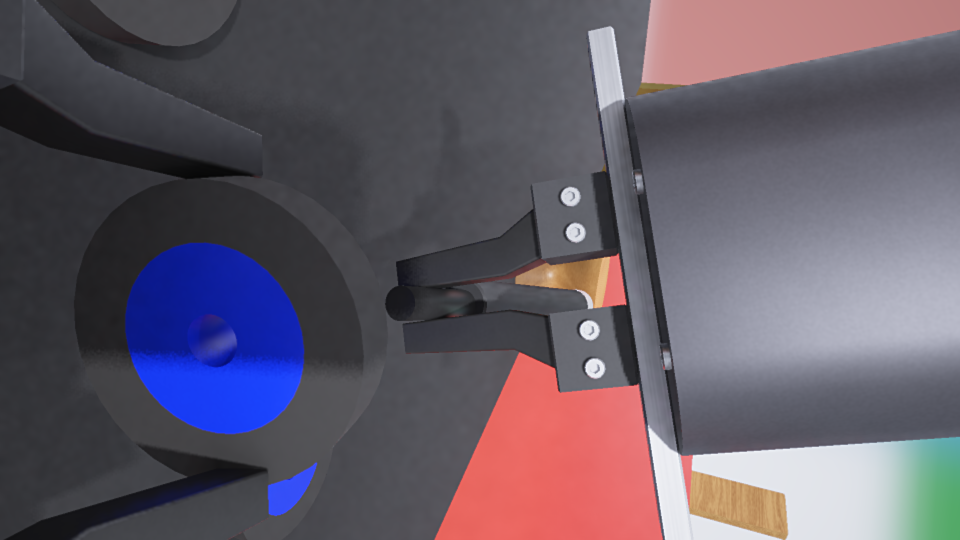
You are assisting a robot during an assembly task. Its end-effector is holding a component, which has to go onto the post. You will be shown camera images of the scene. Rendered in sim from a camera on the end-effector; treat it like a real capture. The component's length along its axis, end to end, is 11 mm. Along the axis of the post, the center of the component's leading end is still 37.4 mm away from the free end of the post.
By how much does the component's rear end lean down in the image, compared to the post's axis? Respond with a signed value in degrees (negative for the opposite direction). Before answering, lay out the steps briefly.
Leading end at (252, 321)
10 mm back along its center line: (214, 339)
If it were straight, that would be at (200, 322)
The difference has a component of 17.6 px down in the image
At about 6.74 px/mm, that's 17.6 / 6.74 = 2.6 mm
Its rear end leans asin(2.6 / 10) = 15° that way, so its leading end points up in the image
So: 15

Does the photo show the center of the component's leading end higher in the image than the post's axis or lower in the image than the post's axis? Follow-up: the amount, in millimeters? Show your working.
Leading end at (252, 321), post at (399, 303)
Gap along the axis ≈ 37.4 mm
Pushed straight on, it lands at (383, 318)
Its miss has a component of 14.7 px down in the image
Scale that way ≈ 4.53 px/mm
Offset = 14.7 / 4.53 = 3.2 mm
So: Lower, 3.2 mm

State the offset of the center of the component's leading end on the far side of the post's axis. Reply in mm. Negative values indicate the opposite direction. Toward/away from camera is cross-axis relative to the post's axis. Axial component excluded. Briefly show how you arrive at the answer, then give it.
Leading end at (252, 321), post at (399, 303)
Gap along the axis ≈ 37.4 mm
Pushed straight on, it lands at (383, 318)
Its miss has a component of 16.0 px away from the camera
Scale that way ≈ 3.77 px/mm
Offset = 16.0 / 3.77 = 4.2 mm
So: 4.2

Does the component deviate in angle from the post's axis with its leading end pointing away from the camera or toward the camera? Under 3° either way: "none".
Away
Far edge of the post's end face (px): (385, 303)
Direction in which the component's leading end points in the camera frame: [0.20, -0.19, 0.96]
